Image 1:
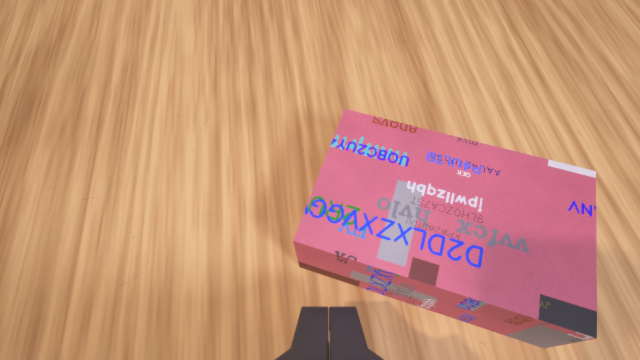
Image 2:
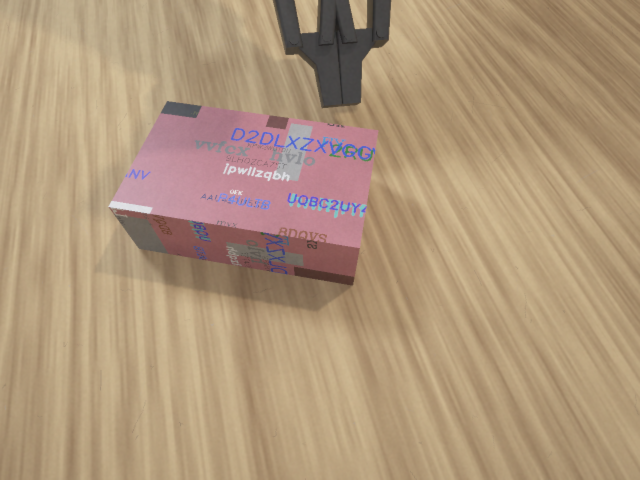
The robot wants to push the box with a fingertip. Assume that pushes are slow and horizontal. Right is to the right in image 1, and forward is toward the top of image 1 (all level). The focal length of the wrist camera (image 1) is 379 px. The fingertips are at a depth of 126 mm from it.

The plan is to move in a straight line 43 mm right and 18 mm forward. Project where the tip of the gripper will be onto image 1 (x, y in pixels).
(449, 267)

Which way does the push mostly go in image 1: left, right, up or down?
right

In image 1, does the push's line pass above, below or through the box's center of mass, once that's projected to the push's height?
Below it

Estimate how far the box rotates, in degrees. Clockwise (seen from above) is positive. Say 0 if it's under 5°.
-17

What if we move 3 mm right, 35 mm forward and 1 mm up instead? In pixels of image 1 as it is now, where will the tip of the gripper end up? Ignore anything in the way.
(336, 223)

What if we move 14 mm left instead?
(285, 321)

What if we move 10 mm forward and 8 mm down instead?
(328, 296)

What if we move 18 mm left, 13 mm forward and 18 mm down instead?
(281, 292)
